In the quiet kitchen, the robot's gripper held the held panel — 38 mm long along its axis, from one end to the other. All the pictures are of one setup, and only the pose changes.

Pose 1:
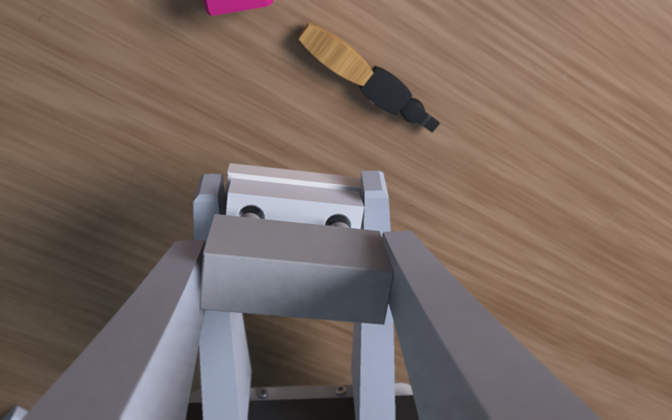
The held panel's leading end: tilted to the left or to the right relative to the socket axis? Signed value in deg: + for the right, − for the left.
0.3

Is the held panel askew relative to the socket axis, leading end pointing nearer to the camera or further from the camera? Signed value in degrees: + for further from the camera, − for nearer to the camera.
0.0
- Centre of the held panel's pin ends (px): (294, 228)
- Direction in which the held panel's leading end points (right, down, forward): [-0.08, -0.35, 0.93]

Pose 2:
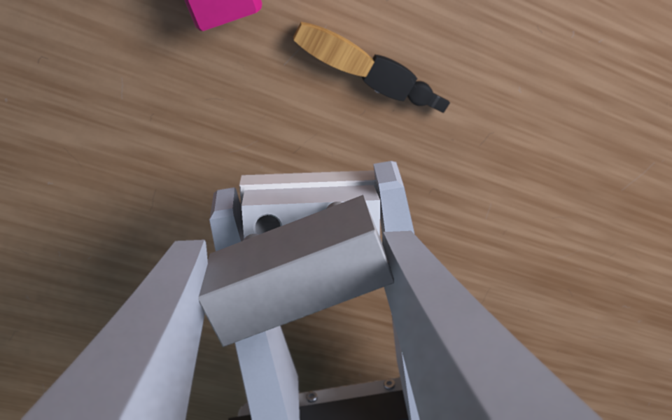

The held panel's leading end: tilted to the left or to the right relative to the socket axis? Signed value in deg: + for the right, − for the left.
0.7

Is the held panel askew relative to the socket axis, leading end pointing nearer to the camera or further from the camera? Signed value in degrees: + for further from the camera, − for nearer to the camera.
0.1
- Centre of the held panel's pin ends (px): (295, 228)
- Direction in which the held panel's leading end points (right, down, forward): [-0.07, -0.35, 0.94]

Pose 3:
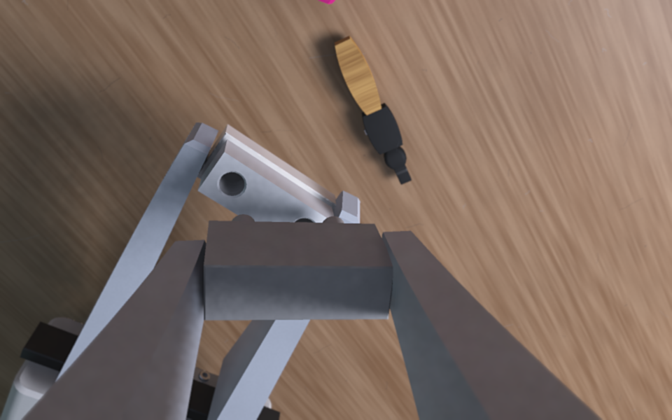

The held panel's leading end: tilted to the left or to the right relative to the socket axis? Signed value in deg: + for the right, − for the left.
-2.0

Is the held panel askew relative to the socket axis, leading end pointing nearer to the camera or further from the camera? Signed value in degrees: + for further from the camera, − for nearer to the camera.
-1.5
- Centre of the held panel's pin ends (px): (288, 225)
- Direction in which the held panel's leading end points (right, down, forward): [-0.14, -0.39, 0.91]

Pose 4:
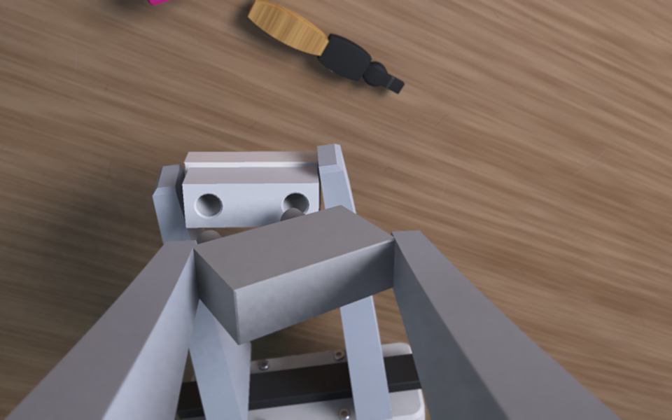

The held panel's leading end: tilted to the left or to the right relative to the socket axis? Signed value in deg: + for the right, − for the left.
-28.4

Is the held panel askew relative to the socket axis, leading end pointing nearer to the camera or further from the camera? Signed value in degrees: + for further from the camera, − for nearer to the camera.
5.0
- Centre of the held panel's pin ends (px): (250, 229)
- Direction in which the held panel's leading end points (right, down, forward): [-0.55, -0.34, 0.76]

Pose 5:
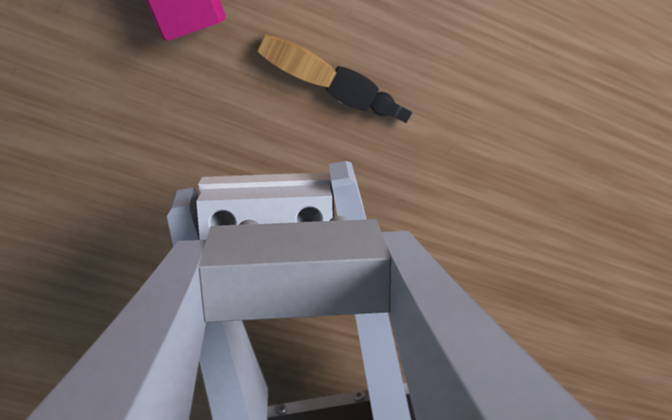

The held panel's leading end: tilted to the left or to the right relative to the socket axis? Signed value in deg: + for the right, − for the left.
-0.6

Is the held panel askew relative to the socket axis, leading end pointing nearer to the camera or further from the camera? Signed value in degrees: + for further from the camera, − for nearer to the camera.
-4.1
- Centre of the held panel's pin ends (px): (294, 228)
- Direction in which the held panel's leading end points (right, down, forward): [-0.08, -0.35, 0.93]

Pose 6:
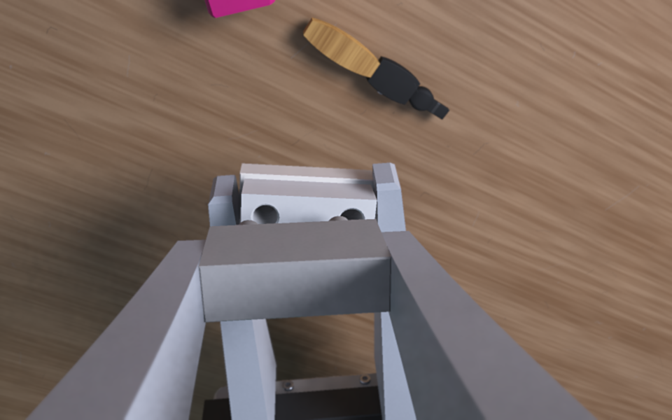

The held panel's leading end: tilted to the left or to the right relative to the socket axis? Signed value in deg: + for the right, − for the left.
-0.6

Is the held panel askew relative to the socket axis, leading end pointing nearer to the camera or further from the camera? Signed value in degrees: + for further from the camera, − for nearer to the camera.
1.3
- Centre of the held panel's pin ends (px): (293, 228)
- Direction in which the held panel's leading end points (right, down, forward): [-0.09, -0.34, 0.94]
